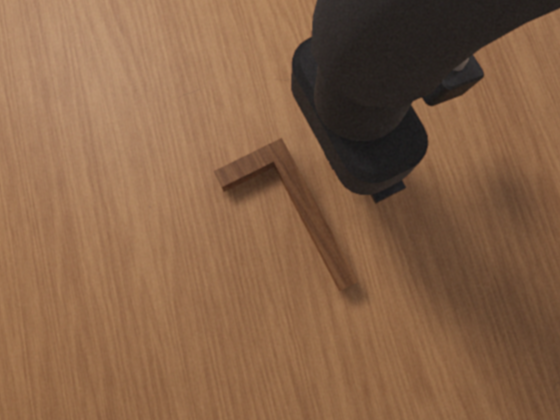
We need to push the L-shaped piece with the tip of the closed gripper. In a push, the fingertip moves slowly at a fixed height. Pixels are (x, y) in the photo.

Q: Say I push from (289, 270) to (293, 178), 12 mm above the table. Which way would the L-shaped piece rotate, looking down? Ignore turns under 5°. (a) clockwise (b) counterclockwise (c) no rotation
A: c
